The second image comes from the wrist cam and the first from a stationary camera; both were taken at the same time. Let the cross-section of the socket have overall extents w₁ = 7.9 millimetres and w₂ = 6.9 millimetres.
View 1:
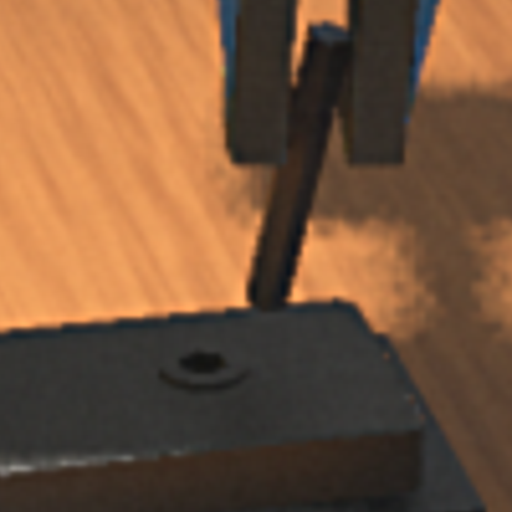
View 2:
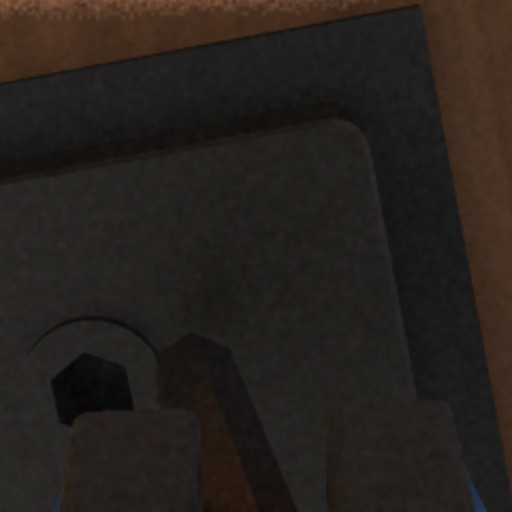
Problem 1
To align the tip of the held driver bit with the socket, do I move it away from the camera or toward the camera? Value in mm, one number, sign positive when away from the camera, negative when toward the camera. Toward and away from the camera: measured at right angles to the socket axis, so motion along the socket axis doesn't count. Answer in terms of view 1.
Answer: -5.0
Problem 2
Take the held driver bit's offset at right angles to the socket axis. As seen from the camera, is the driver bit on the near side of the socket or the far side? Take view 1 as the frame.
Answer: far
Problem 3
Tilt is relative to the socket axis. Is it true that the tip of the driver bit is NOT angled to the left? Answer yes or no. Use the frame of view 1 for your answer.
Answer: no
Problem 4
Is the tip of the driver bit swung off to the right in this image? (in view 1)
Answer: No.
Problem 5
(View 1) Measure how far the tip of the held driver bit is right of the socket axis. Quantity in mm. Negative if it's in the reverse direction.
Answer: 9.2
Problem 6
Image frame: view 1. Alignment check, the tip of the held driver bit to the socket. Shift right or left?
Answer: left
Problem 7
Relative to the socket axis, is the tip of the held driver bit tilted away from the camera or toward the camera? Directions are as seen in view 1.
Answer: away
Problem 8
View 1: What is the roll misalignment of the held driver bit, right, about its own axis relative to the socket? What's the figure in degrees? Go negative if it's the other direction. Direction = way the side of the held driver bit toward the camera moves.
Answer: -9
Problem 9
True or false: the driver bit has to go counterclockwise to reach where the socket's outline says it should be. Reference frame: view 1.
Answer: True.
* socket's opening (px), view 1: (203, 362)
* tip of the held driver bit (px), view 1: (265, 301)
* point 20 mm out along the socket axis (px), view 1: (202, 240)
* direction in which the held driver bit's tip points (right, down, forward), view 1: [-0.24, 0.79, 0.56]
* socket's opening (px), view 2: (92, 394)
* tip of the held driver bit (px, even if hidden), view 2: (192, 370)
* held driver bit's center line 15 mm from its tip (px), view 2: (219, 445)
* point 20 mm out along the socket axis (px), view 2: (62, 473)
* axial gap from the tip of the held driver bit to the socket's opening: 7.7 mm
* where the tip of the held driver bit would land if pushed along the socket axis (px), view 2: (197, 344)
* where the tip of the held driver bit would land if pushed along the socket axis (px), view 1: (265, 348)
